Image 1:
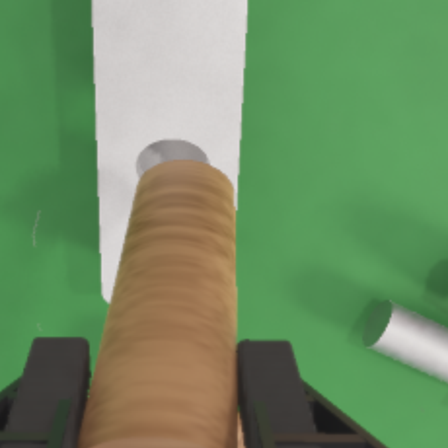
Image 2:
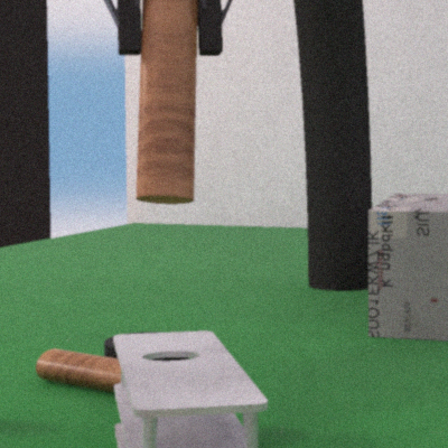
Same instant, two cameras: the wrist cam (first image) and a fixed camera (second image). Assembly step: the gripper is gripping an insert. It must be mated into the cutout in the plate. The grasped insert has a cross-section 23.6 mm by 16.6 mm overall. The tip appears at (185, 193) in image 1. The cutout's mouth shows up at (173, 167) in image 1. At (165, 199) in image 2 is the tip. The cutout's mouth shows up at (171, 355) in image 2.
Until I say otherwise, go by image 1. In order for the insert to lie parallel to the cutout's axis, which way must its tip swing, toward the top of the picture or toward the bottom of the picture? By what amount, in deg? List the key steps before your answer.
Tip at (185, 193)
50 mm back along its center line: (172, 315)
If it were straight, that would be at (192, 246)
The difference has a component of 72.2 px toward the bottom of the picture
At about 5.46 px/mm, that's 72.2 / 5.46 = 13.2 mm
Its rear end leans asin(13.2 / 50) = 15° that way, so its tip points toward the top of the picture
Answer: 15° down

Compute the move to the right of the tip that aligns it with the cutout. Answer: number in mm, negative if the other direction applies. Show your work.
Tip at (185, 193), cutout at (173, 167)
Gap along the axis ≈ 63.9 mm
Pushed straight in, it lands at (180, 157)
Its miss has a component of 7.5 px to the right
Scale that way ≈ 3.12 px/mm
Offset = 7.5 / 3.12 = 2.4 mm
Answer: -2.4

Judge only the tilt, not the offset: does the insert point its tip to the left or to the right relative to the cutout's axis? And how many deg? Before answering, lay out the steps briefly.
Tip at (185, 193)
50 mm back along its center line: (172, 315)
If it were straight, that would be at (192, 246)
The difference has a component of 21.0 px to the left
At about 5.61 px/mm, that's 21.0 / 5.61 = 3.7 mm
Its rear end leans asin(3.7 / 50) = 4° that way, so its tip points to the right
Answer: 4° right

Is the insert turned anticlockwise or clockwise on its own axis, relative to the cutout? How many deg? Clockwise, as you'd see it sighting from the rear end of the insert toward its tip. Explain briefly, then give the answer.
Across its tip, its midline runs from (136, 191) to (234, 196)
Matched to the cutout, that would run from (136, 191) to (234, 196)
So it's rolled about 0°
Answer: 0°

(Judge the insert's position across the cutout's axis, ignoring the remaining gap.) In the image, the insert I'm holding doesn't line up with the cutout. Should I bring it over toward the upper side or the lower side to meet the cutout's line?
lower

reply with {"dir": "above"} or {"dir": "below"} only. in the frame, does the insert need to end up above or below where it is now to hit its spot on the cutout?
{"dir": "below"}
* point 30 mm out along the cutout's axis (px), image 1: (174, 182)
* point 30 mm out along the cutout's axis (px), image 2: (170, 282)
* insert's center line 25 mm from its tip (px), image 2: (166, 139)
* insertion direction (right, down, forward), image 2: [0.01, 1.00, 0.04]
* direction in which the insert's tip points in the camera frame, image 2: [-0.01, 0.97, -0.23]
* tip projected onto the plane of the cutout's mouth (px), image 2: (166, 357)

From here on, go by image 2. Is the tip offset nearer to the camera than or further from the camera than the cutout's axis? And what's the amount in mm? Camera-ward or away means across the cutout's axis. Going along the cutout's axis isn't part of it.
3.3 mm nearer

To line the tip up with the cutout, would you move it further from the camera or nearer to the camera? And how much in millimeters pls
3.3 mm further
